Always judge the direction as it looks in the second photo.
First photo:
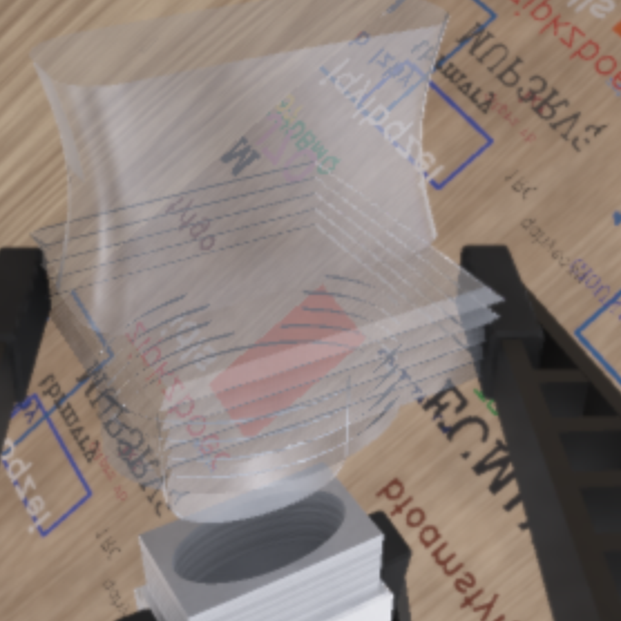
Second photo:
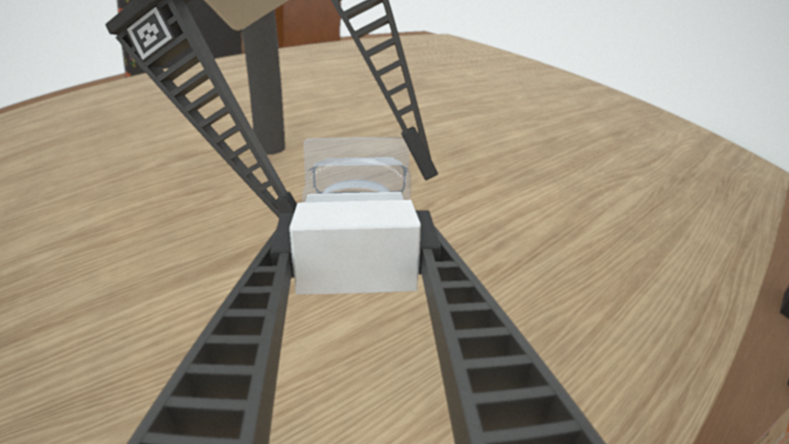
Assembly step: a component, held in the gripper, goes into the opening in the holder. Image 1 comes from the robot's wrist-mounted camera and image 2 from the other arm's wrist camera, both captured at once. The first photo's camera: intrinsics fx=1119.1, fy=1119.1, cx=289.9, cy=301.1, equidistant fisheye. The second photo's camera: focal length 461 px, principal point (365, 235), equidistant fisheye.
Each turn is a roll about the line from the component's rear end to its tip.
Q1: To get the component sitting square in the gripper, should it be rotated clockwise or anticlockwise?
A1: Anticlockwise
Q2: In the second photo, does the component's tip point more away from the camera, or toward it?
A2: Toward
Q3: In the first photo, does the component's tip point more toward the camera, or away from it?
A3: Away
